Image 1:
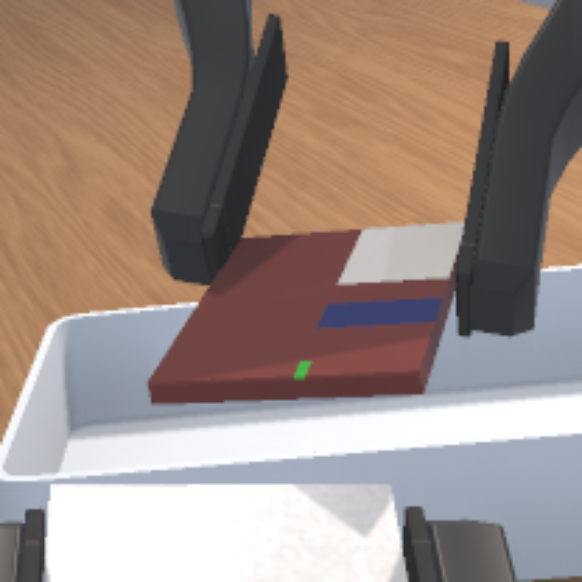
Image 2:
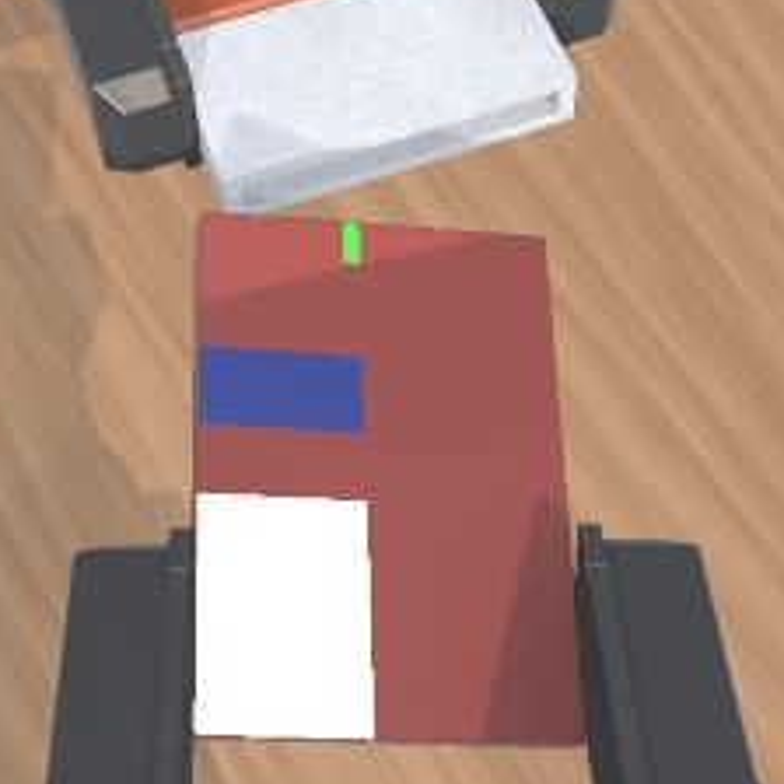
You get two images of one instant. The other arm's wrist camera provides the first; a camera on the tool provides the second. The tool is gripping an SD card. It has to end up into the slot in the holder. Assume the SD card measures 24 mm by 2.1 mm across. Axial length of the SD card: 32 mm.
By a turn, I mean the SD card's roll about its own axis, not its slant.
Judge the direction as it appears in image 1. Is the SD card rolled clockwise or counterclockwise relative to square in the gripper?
Counterclockwise

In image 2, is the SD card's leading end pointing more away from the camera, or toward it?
Away
